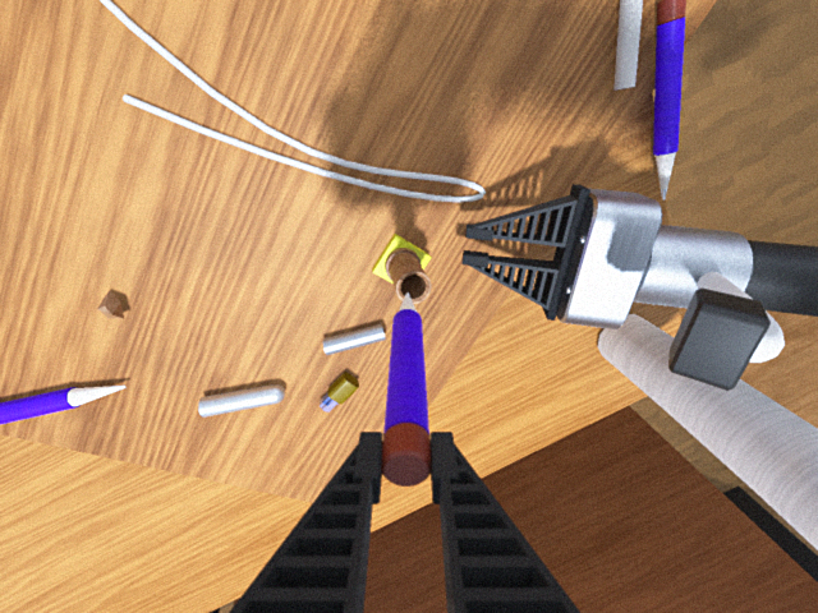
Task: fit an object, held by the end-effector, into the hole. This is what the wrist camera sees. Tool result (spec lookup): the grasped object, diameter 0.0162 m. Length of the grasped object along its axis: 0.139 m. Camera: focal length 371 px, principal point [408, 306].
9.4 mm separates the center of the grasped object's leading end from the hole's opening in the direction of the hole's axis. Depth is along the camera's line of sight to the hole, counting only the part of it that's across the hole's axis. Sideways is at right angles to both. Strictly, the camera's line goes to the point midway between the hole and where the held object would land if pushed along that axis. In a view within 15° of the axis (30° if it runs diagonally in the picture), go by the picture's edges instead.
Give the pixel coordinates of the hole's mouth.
[413, 288]
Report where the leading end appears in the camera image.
[407, 293]
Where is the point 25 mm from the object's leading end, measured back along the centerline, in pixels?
[407, 311]
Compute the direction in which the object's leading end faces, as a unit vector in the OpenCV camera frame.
[0.00, -0.44, 0.90]
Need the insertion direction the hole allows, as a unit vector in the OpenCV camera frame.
[-0.18, -0.42, 0.89]
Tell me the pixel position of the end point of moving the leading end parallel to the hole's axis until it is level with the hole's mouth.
[405, 288]
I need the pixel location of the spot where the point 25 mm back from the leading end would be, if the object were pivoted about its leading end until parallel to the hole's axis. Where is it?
[415, 310]
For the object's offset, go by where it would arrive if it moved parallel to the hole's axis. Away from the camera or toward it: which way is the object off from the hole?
toward
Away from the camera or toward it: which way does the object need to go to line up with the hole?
away
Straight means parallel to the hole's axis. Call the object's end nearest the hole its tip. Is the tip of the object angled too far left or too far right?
Too far right
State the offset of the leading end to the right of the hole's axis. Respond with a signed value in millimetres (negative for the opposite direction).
-5.4
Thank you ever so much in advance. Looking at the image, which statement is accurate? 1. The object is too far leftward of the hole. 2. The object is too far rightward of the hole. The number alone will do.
1
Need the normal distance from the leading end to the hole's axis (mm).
5.9
